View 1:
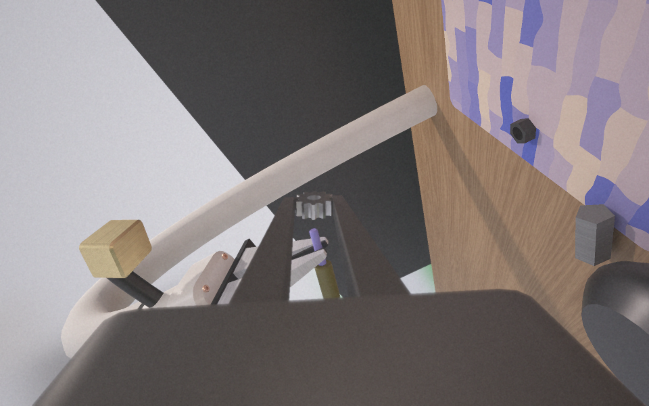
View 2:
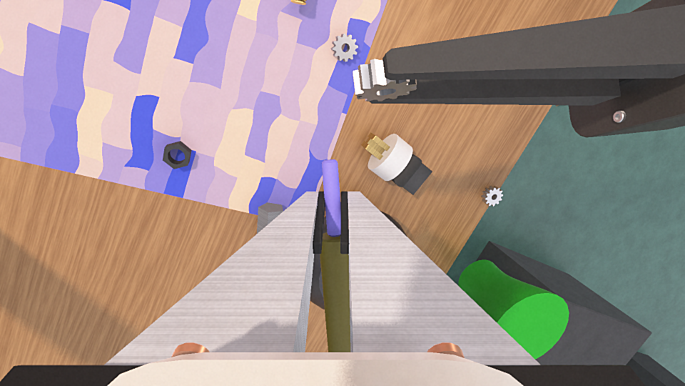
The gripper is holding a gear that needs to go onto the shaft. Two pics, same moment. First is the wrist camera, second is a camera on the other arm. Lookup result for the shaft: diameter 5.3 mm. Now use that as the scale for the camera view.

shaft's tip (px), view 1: (313,229)
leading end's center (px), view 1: (314,211)
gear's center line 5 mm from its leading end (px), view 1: (314,202)
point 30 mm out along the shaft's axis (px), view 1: (301,185)
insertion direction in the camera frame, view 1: [0.23, 0.90, 0.38]
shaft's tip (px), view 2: (329,160)
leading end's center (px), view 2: (386,92)
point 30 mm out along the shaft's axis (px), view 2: (322,65)
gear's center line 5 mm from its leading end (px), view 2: (384,77)
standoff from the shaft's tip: 21 mm
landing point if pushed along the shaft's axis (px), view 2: (389,153)
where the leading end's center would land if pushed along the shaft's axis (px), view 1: (323,245)

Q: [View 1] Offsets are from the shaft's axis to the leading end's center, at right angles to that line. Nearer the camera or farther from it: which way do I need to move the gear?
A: Farther from it.

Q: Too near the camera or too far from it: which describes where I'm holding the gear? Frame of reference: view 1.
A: Too near the camera.

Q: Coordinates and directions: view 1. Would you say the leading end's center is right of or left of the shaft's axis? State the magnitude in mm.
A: 4 mm right

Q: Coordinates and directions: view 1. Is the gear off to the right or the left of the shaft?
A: It's off to the right.
